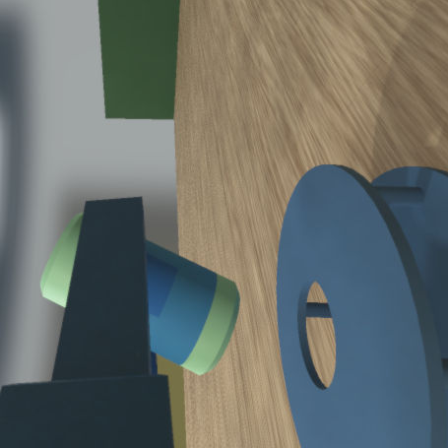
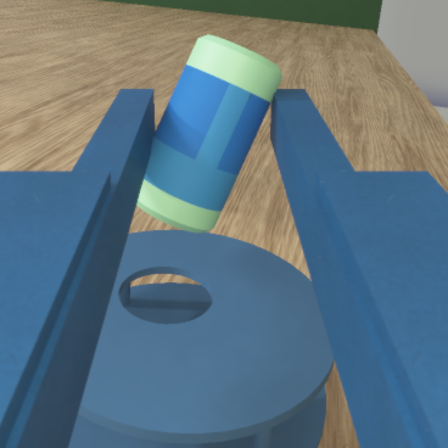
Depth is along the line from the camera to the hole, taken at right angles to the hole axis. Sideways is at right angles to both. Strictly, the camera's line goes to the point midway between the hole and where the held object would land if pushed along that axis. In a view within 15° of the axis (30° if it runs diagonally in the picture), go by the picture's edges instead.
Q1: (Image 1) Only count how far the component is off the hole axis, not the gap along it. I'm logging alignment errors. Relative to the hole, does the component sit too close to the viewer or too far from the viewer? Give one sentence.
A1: It sits too far from the viewer.
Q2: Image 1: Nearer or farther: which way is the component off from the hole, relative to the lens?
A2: Farther
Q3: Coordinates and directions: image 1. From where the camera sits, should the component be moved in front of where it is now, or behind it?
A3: in front
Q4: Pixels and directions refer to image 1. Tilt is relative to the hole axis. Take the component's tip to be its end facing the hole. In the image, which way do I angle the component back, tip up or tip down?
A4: Tip up
